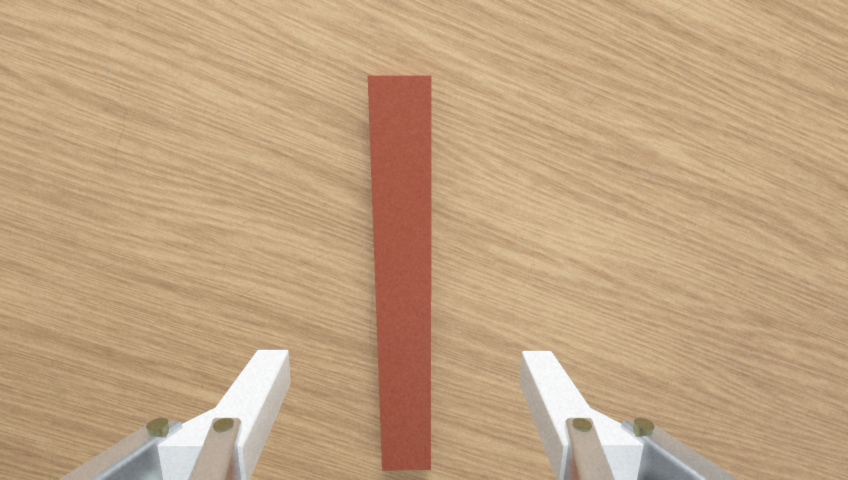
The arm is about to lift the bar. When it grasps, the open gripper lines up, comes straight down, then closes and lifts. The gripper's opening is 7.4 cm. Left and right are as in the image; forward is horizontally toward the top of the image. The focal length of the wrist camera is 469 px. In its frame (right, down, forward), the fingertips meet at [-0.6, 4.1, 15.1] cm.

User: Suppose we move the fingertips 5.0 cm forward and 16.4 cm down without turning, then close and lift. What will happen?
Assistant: It's held firmly, and lifts cleanly.

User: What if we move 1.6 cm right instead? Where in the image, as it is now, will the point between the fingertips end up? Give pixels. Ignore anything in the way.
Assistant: [455, 367]

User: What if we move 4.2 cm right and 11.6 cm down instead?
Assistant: [482, 252]

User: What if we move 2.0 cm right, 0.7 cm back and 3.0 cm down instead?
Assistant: [457, 339]

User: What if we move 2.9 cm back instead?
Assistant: [406, 443]

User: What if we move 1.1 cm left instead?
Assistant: [371, 368]

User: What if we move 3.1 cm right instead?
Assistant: [502, 366]

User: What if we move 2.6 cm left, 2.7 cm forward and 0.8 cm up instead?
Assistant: [312, 301]
